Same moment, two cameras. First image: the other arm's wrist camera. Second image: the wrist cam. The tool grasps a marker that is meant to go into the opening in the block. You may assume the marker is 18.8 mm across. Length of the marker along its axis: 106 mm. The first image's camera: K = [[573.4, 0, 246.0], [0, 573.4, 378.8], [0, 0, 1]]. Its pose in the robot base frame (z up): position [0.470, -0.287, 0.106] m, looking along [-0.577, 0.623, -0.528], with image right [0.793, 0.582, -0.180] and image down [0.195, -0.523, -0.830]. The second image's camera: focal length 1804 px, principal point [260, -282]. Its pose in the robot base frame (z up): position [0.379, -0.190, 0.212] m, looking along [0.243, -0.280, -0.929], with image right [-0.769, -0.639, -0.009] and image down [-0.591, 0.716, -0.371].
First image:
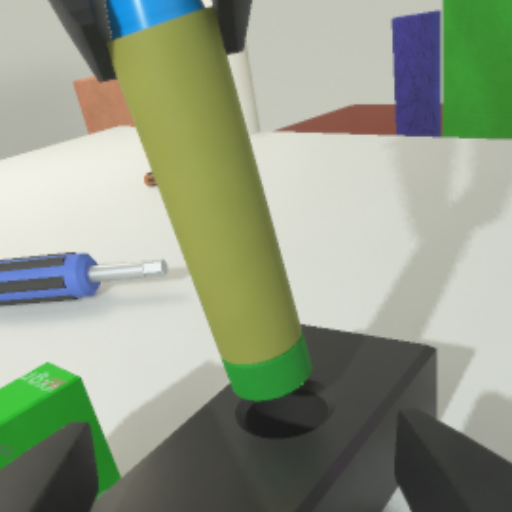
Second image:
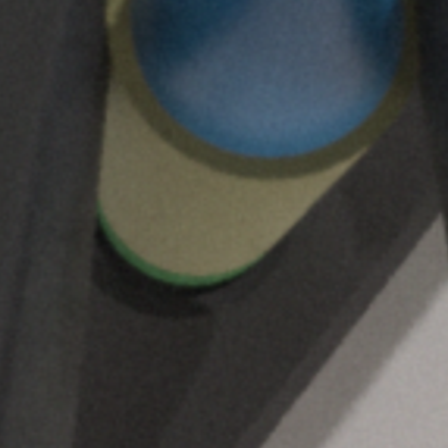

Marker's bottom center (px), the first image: [272, 378]
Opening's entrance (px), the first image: [284, 406]
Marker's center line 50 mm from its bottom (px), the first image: [201, 159]
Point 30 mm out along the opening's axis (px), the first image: [264, 290]
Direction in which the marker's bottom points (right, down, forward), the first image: [0.28, 0.80, 0.52]
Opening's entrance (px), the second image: [179, 192]
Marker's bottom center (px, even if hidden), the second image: [192, 182]
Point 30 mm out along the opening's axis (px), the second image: [161, 146]
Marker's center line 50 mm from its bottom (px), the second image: [236, 85]
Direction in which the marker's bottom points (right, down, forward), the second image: [-0.10, 0.37, 0.92]
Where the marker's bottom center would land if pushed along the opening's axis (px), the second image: [196, 193]
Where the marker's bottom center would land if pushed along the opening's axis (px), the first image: [277, 407]
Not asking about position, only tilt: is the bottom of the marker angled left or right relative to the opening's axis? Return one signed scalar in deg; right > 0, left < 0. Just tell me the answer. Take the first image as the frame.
6
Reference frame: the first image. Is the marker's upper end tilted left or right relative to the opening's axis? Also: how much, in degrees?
Left, 6°
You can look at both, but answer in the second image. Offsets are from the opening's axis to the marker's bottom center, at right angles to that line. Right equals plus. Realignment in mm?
-1.7 mm
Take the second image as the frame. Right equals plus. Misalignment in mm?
1.7 mm
